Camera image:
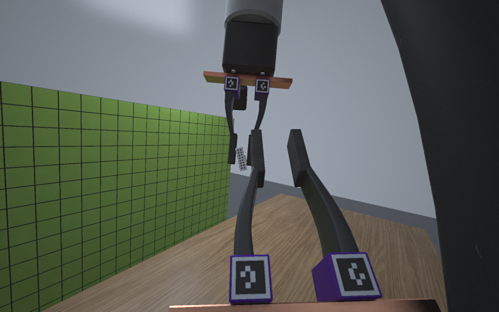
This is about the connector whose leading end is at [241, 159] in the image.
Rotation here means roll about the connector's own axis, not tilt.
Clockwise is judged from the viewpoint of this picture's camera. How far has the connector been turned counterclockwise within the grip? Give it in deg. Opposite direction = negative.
+17
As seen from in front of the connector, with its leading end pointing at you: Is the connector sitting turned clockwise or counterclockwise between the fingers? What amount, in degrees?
Counterclockwise, 17 degrees
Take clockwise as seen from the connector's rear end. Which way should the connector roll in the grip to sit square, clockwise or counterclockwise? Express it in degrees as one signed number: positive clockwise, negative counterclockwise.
-17
